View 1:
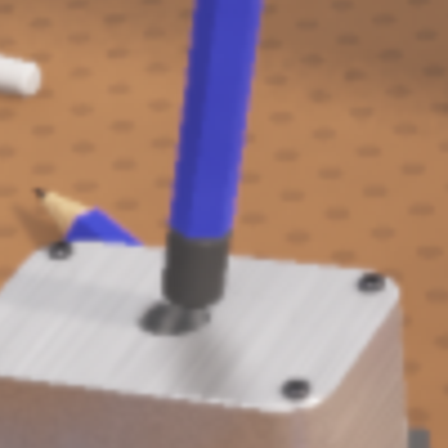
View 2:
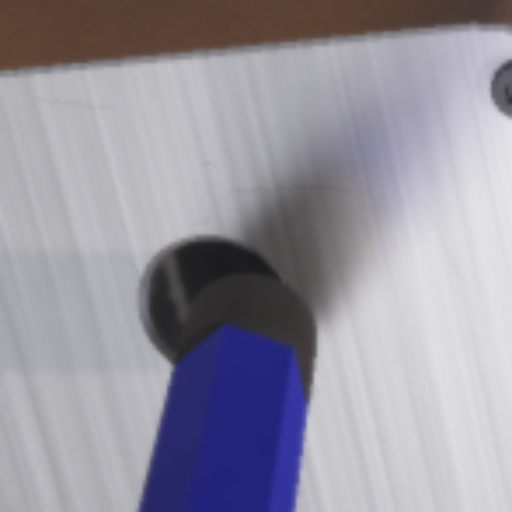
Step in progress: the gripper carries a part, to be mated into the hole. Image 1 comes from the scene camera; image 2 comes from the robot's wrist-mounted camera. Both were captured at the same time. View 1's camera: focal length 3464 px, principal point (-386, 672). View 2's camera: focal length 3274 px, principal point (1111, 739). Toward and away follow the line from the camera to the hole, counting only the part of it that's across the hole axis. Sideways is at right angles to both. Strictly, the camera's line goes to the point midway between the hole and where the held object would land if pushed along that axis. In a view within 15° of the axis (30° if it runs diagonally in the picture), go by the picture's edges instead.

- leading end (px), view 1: (191, 296)
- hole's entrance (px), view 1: (173, 316)
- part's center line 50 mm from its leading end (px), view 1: (225, 29)
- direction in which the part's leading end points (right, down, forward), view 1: [-0.01, 0.80, 0.60]
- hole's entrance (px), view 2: (218, 310)
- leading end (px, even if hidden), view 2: (251, 332)
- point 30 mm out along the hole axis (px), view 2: (125, 465)
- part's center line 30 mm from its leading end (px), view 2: (227, 460)
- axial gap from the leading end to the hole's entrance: 0.005 m
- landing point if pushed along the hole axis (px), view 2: (263, 310)
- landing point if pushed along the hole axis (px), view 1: (193, 319)
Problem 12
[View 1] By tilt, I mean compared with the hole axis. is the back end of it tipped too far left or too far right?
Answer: right
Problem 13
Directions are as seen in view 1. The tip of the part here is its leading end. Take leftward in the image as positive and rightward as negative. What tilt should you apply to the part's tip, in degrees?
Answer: -11°
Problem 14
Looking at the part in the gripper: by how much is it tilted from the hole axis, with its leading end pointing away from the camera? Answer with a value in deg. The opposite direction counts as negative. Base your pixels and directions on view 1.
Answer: 1
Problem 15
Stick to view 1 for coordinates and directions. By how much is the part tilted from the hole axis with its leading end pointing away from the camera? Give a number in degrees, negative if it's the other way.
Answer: 1
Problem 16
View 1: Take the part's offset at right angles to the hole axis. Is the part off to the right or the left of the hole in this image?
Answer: The right
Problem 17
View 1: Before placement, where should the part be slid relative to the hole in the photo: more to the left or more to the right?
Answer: It should be slid more to the left.
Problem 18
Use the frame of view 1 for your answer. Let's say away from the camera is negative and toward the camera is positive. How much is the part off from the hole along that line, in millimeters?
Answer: +2 mm
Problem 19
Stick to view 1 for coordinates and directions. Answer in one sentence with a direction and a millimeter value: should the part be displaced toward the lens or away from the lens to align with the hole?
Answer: It should be displaced 2 mm away from the lens.
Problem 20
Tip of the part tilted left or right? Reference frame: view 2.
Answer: Left
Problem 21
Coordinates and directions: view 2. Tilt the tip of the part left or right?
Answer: Right
